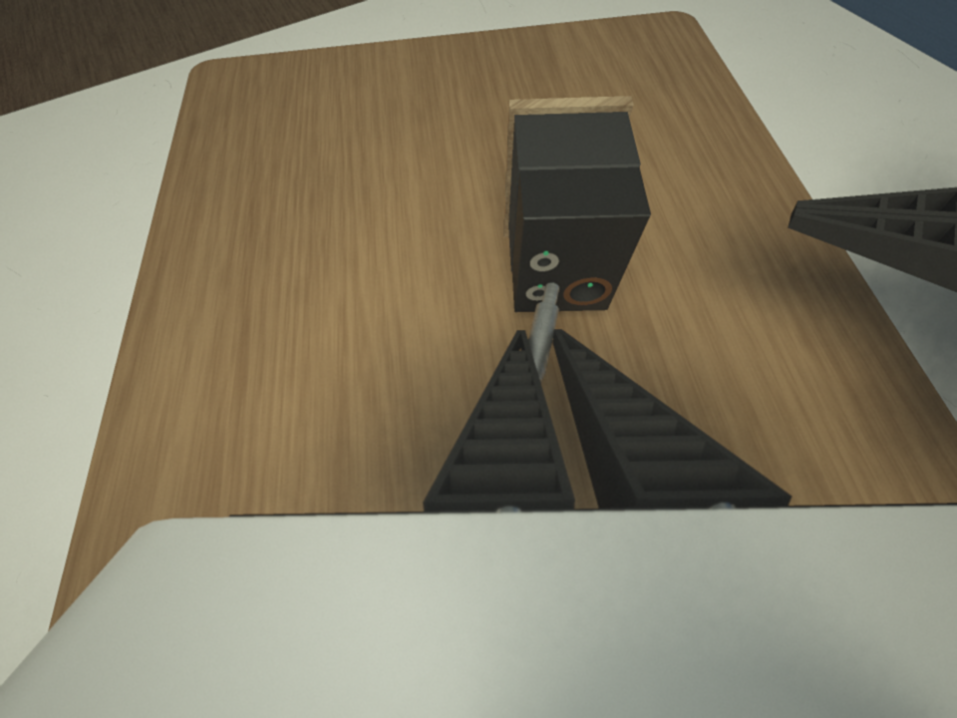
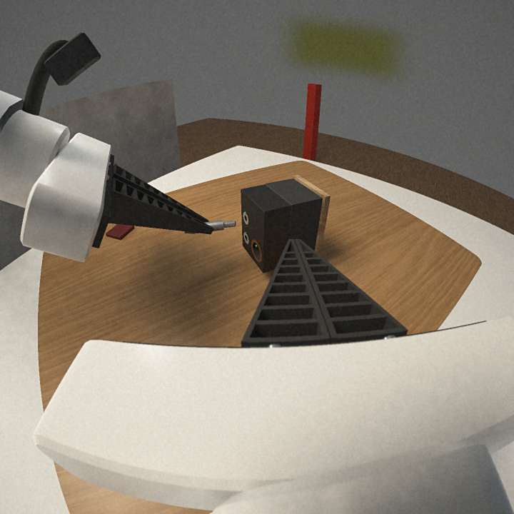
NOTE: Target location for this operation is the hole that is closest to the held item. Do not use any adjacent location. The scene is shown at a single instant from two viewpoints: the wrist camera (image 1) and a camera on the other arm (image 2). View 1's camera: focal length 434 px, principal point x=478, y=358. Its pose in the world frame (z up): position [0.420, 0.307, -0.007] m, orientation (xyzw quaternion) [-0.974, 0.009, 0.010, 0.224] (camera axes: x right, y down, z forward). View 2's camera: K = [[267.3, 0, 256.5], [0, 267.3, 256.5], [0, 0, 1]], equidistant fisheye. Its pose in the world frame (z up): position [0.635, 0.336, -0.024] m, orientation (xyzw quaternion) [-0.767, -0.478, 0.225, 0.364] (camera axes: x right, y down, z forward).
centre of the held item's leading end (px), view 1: x=552, y=285
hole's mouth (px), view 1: x=544, y=262
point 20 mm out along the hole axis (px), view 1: x=548, y=303
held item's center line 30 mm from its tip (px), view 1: x=537, y=351
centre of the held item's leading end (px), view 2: x=235, y=223
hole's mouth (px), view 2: x=245, y=218
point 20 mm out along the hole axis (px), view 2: x=225, y=223
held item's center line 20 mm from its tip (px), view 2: x=213, y=226
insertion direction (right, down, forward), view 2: [0.90, -0.28, 0.34]
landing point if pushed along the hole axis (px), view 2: x=246, y=220
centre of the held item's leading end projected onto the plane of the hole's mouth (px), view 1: x=550, y=263

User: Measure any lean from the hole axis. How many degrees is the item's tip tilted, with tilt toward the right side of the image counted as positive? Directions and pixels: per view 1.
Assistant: 15°

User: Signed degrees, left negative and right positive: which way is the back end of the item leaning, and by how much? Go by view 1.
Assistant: -15°

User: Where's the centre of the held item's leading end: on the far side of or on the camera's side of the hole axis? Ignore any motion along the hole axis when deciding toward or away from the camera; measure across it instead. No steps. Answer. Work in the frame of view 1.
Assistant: far side

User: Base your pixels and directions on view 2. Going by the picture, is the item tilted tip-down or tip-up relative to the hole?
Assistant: tip-down

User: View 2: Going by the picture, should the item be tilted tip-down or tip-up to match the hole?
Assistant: tip-up
